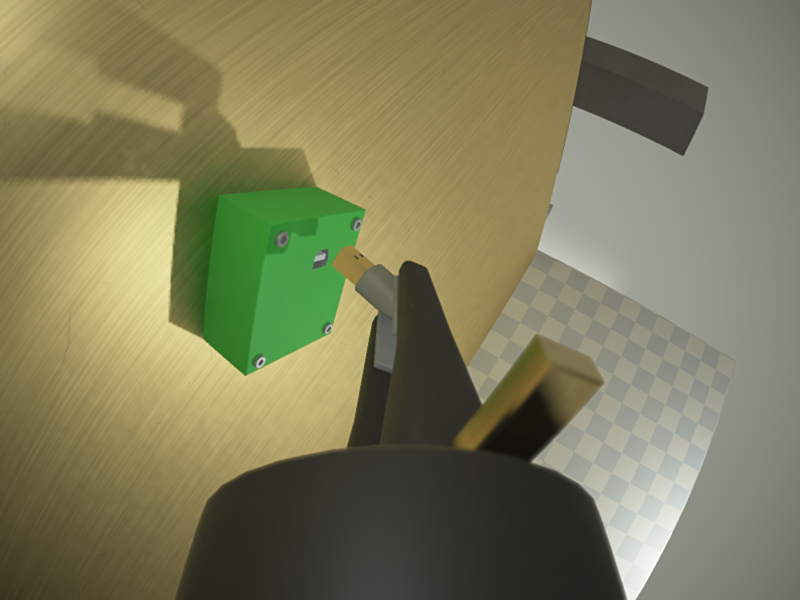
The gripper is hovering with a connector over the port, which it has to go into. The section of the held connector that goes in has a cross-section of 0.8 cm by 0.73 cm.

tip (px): (342, 254)
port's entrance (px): (321, 258)
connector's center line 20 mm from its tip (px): (384, 291)
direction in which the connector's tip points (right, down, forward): [-0.75, -0.65, 0.15]
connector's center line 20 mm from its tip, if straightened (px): (388, 279)
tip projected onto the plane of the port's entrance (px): (318, 240)
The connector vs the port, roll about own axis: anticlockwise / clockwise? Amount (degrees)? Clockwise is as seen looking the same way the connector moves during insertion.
clockwise, 1°
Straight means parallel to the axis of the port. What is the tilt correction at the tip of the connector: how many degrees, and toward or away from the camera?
11° away from the camera
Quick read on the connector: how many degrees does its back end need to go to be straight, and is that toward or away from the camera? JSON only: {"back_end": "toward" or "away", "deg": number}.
{"back_end": "toward", "deg": 11}
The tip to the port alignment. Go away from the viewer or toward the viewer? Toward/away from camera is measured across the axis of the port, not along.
away
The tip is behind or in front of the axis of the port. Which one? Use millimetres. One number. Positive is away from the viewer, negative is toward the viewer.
-8
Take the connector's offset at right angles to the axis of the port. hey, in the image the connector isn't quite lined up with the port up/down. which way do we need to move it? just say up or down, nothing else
down
